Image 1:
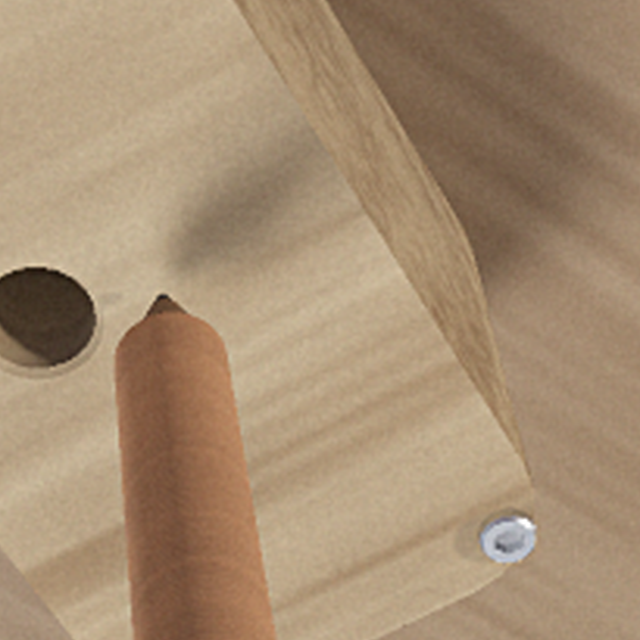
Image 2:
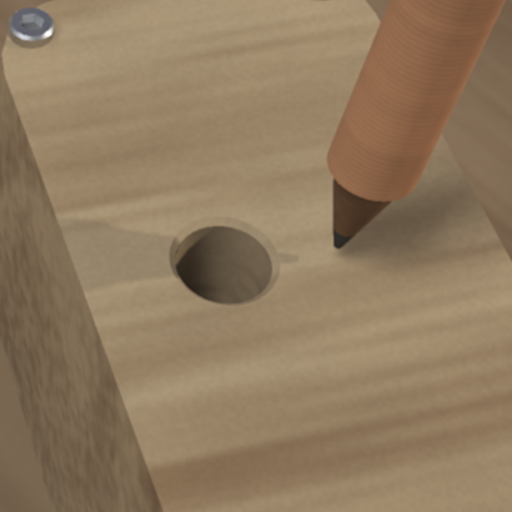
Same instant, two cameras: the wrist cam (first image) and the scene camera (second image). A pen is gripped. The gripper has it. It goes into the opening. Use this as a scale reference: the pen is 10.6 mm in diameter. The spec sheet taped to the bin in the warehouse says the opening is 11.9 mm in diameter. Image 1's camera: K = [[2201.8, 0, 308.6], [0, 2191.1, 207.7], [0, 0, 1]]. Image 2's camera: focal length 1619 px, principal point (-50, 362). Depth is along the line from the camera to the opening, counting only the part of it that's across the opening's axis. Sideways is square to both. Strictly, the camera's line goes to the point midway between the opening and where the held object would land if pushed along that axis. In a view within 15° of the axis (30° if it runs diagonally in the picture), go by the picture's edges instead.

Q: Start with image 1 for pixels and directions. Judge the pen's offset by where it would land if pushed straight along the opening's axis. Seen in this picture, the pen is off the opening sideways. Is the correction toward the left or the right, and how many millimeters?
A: Toward the left, 12.4 mm
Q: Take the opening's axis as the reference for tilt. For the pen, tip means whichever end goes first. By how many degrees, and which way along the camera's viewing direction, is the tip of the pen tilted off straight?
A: 4° away from the camera
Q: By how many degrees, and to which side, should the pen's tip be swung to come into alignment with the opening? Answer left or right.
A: 3 degrees, right
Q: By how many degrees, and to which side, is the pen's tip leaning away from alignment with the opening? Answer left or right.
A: 3 degrees, left
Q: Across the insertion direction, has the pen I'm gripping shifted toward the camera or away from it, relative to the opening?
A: It has shifted toward the camera.
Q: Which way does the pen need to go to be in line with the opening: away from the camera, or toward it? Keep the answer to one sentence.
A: It needs to go away from the camera.
